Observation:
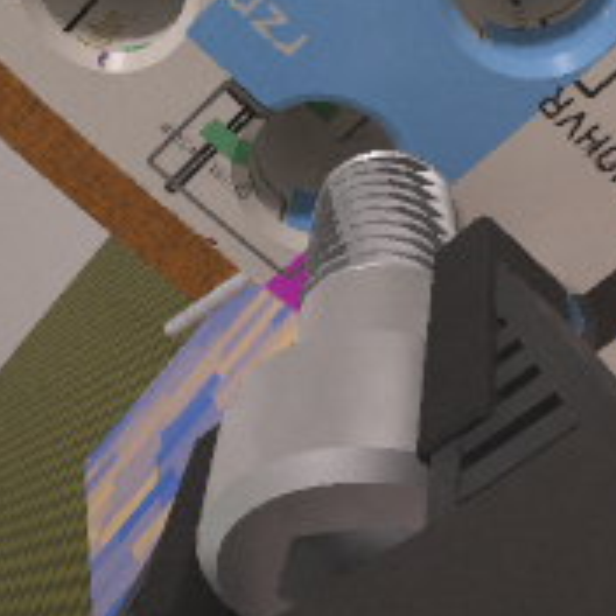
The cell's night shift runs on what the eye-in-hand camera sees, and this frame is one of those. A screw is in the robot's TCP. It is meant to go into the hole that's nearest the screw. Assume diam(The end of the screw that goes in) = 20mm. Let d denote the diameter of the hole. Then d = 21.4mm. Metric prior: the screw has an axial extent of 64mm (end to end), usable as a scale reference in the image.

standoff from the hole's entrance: 0 mm
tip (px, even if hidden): (386, 209)
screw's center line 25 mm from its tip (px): (381, 318)
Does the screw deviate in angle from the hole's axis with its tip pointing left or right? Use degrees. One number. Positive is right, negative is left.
0
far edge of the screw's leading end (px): (379, 262)
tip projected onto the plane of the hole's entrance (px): (386, 208)
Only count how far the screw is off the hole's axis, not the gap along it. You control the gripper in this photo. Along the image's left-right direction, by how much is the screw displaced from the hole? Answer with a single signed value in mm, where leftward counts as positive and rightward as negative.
-9 mm
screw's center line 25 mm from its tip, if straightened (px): (381, 318)
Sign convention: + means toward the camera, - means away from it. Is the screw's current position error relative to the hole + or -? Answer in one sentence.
The error is -.
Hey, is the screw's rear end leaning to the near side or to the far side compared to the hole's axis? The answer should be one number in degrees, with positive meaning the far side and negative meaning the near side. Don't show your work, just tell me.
0
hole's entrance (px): (322, 177)
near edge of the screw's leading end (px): (393, 152)
